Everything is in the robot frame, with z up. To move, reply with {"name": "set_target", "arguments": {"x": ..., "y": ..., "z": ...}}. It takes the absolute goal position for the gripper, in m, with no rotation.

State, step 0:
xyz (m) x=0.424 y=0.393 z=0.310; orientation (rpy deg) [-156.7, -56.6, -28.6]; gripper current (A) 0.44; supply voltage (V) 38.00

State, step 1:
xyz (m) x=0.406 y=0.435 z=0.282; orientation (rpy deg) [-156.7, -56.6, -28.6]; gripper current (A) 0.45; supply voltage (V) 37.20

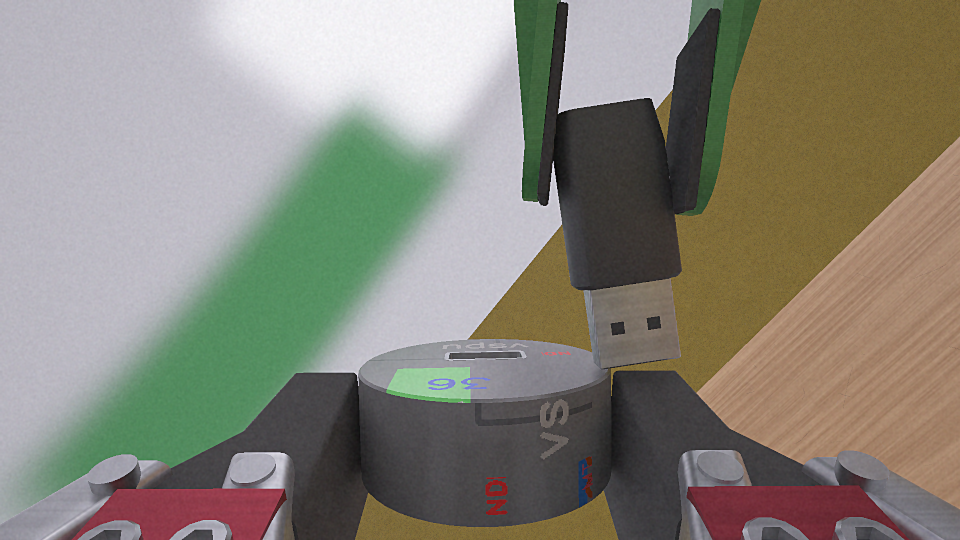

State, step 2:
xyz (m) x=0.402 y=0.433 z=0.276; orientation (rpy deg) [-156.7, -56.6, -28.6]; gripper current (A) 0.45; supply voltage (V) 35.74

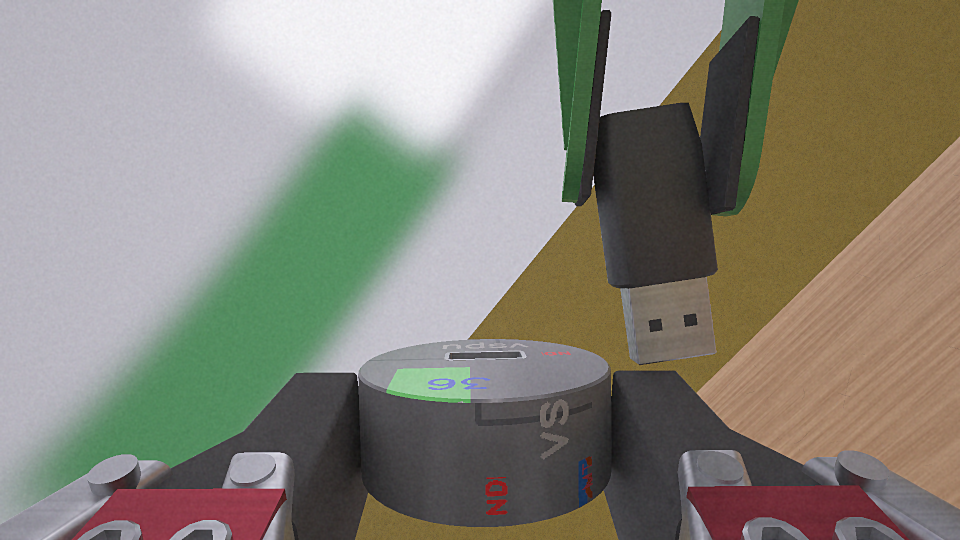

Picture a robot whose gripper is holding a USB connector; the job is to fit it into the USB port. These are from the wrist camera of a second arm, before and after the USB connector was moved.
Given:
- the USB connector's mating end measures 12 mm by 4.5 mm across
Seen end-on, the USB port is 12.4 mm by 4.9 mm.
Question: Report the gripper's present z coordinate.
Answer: 0.276 m

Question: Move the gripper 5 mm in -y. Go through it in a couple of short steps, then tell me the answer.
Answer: Now at x=0.402 y=0.433 z=0.276
Move by x=0.000 y=-0.005 z=0.000
x: 0.402 + 0.000 = 0.402
y: 0.433 - 0.005 = 0.428
z: 0.276 + 0.000 = 0.276
Final answer: {"name": "set_target", "arguments": {"x": 0.402, "y": 0.428, "z": 0.276}}

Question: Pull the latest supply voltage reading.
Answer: 35.74 V
